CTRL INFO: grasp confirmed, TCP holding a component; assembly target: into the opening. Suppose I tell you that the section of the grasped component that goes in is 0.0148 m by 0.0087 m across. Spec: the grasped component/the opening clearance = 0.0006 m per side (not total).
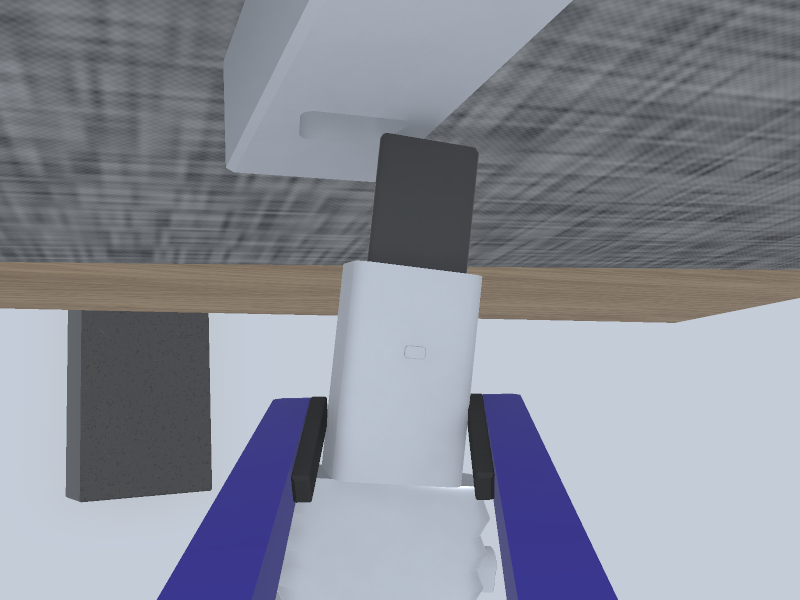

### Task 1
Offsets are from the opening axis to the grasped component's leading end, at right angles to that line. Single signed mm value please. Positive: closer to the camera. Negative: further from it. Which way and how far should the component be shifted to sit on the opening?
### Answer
1.4
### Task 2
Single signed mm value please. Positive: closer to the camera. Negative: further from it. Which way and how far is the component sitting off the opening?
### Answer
-1.4
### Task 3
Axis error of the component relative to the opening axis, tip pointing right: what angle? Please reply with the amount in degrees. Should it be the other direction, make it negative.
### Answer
+10
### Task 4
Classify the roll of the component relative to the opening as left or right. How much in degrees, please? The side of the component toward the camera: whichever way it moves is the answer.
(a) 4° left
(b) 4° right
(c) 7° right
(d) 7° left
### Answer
d
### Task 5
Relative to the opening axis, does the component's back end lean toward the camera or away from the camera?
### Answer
Away
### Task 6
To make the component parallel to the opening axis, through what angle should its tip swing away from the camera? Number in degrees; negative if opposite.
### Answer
+8
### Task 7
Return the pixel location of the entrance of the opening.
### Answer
(348, 129)
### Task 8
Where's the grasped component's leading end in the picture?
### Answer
(424, 146)
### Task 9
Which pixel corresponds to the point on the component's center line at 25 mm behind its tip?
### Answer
(406, 314)
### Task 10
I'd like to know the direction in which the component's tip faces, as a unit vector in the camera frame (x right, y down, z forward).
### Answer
[0.10, -0.99, 0.03]
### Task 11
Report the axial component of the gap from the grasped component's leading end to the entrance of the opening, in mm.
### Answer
2.8
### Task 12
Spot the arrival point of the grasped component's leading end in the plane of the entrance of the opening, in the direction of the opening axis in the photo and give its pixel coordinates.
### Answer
(423, 128)
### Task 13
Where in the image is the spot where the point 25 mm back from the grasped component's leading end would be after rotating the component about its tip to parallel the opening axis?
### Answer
(436, 312)
